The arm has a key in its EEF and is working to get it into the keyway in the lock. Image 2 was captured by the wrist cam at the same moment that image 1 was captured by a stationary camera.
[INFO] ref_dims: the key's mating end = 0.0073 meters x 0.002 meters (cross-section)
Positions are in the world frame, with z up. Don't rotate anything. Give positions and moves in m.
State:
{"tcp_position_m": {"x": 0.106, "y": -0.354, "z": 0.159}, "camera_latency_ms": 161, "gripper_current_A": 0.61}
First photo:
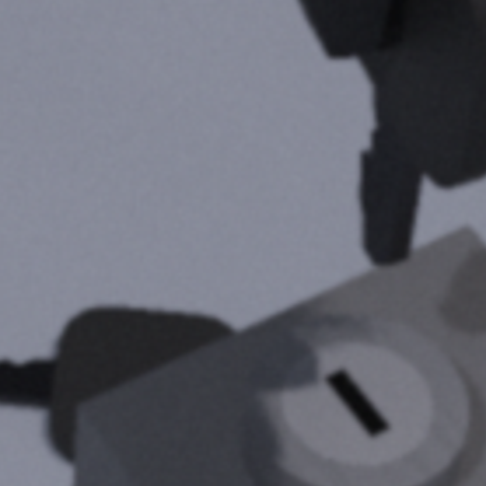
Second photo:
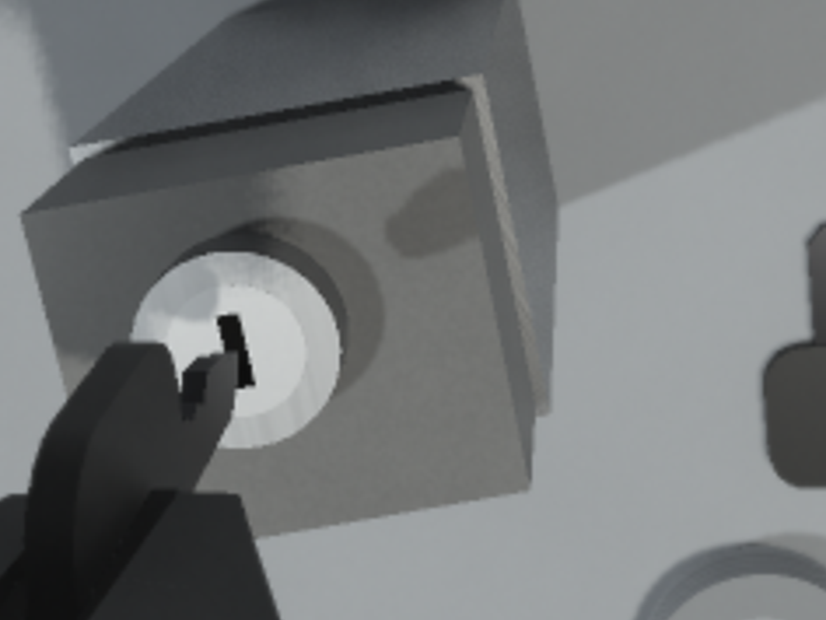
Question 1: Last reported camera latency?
161 ms
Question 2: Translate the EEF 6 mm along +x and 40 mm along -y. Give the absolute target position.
{"x": 0.112, "y": -0.394, "z": 0.159}
